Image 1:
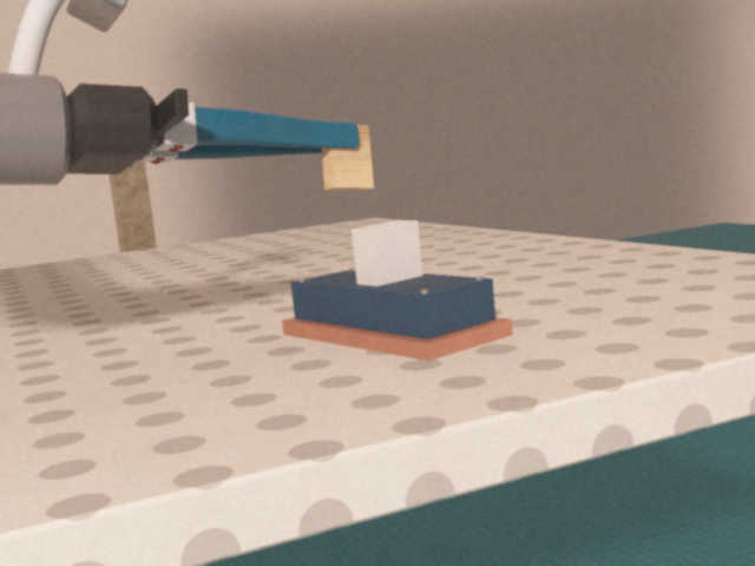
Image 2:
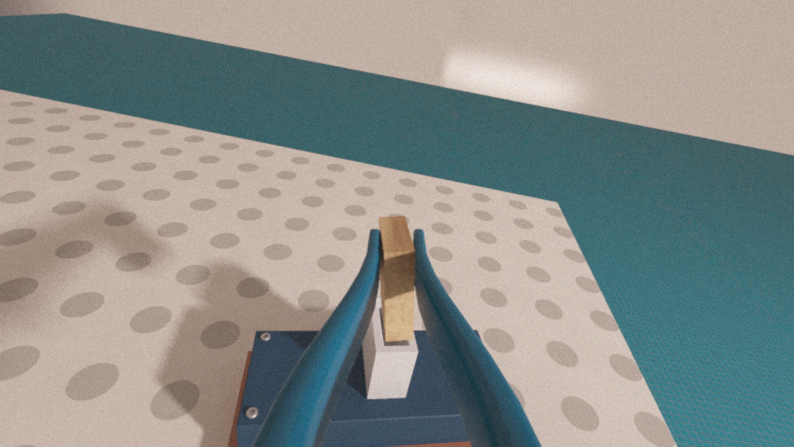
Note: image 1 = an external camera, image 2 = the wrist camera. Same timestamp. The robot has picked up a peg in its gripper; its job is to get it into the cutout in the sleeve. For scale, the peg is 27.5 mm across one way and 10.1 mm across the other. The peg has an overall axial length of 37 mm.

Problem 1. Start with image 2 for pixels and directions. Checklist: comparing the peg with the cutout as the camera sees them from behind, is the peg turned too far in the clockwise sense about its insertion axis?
Yes
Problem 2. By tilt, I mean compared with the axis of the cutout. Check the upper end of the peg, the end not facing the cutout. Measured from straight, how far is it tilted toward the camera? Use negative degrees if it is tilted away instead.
-5°
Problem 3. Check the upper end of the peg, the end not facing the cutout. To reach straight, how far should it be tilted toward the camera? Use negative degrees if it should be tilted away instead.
5°
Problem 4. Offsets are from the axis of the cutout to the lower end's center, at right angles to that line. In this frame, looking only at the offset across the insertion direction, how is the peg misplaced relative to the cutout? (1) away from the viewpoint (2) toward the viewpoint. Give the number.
2
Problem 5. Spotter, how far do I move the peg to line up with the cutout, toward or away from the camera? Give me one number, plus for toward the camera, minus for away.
-20.3 mm
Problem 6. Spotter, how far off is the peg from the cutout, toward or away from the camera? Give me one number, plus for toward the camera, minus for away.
+20.3 mm
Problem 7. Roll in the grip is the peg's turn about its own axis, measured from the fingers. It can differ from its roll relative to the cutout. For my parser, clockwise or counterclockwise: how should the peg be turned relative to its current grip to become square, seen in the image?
clockwise
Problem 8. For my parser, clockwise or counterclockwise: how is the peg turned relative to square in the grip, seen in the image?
counterclockwise
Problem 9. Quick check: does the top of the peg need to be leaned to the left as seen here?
No.
